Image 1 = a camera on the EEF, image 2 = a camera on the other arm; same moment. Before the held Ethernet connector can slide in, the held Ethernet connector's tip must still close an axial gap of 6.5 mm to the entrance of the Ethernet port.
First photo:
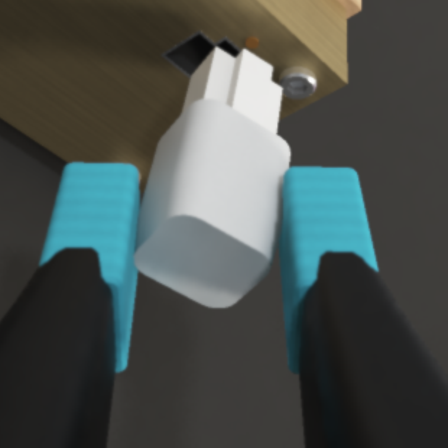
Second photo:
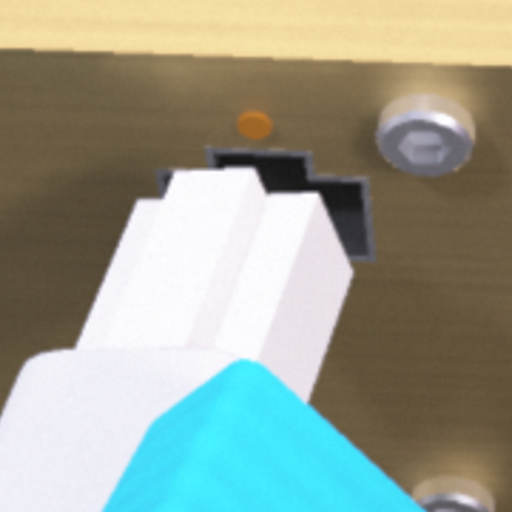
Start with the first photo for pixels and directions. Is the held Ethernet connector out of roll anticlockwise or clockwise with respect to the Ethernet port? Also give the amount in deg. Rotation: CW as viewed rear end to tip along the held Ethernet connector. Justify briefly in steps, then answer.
Across its tip, its midline runs from (203, 60) to (269, 101)
Matched to the Ethernet port, that would run from (210, 54) to (262, 106)
So it's rolled about 15° anticlockwise
Answer: Anticlockwise, 15°

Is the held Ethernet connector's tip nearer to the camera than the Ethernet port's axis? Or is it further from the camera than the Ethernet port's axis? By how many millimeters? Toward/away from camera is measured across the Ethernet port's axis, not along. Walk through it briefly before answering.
The first photo: tip at (237, 80), Ethernet port at (209, 67)
The second photo: tip at (246, 233), Ethernet port at (267, 215)
Let g be the gap along the axis, d the offset away from the first photo's camera, and s the offset to the right in the first photo
s ≈ 4.3 mm
In the first photo it looks 1.5 mm out along the axis: 0.71 g + 0.71 d - 0.01 s = 1.5
In the second photo it looks -1.0 mm across the axis (right is positive): 0.81 d + 0.58 s = -1.0
Solving: g = 6.5 mm, d = -4.3 mm
Answer: Nearer, 4.3 mm

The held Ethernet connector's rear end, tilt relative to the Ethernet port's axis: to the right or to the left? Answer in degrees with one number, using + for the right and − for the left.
-4

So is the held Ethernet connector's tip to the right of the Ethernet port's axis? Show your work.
Tip at (237, 80), Ethernet port at (209, 67)
Gap along the axis ≈ 6.5 mm
Pushed straight in, it lands at (239, 49)
Its miss has a component of 28.1 px to the right
Scale that way ≈ 6.6 px/mm
Offset = 28.1 / 6.6 = 4.3 mm
Answer: Yes

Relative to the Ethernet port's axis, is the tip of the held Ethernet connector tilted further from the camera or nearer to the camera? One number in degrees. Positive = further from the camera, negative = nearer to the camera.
8

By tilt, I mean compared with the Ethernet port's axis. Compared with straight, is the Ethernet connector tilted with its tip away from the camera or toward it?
It's tilted with its tip away from the camera.

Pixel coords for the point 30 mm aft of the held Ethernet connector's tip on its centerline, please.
(208, 228)

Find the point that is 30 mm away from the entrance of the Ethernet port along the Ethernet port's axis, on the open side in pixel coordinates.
(191, 226)

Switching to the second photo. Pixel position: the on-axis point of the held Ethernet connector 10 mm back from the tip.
(198, 358)

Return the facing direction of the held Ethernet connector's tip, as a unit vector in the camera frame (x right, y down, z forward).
[0.22, -0.74, 0.64]

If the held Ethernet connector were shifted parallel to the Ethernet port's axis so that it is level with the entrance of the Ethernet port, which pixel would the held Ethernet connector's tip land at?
(260, 151)

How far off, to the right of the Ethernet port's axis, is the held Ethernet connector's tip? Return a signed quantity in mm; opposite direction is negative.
-1.1

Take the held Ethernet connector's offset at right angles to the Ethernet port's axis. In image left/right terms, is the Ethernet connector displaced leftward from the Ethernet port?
Yes

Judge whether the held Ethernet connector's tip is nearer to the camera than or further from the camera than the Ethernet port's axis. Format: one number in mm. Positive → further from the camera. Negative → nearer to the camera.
-6.0
